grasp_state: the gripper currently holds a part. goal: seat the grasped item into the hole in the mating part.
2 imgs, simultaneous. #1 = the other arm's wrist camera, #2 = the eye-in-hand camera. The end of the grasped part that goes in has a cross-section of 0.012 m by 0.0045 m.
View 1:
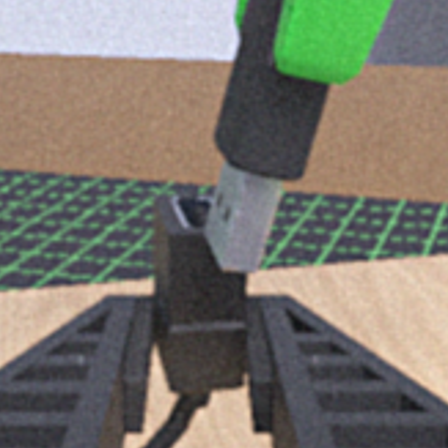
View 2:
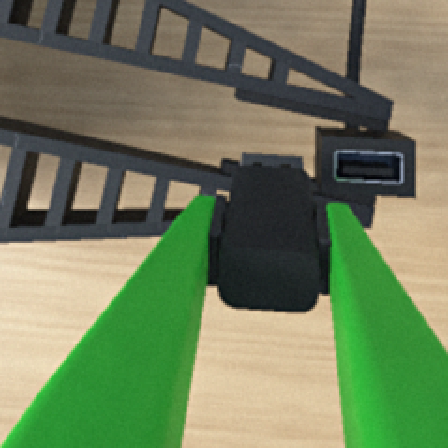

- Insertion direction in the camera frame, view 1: [-0.01, 0.94, 0.33]
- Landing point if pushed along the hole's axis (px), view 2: [271, 164]
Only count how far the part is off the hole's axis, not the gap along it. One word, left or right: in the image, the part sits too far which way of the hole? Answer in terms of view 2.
left
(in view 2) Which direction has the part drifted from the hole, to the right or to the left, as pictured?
It has drifted to the left.
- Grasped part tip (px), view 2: [271, 165]
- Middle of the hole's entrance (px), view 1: [198, 211]
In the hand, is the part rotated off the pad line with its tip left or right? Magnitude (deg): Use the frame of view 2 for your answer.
0 deg
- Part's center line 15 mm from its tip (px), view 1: [262, 137]
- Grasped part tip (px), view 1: [228, 253]
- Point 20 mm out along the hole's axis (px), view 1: [200, 69]
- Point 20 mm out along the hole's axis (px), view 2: [383, 182]
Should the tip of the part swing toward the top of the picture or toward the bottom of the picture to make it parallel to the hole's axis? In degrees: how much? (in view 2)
14 deg down
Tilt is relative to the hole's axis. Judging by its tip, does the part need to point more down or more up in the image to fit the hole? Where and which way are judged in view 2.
down
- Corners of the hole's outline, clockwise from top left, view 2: [336, 151], [401, 155], [401, 182], [335, 178]
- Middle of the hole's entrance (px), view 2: [368, 166]
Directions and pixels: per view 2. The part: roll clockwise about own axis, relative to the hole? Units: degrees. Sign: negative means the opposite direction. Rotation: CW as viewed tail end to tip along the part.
0
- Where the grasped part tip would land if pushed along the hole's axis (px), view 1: [228, 258]
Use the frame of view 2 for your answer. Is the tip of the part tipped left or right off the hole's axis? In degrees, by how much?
1 deg right
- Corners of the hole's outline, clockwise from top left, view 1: [173, 199], [208, 198], [224, 225], [187, 227]
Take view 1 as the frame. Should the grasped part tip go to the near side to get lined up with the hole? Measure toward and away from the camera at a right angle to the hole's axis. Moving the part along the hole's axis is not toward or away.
No
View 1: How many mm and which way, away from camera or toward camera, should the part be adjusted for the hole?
18.4 mm away from the camera.
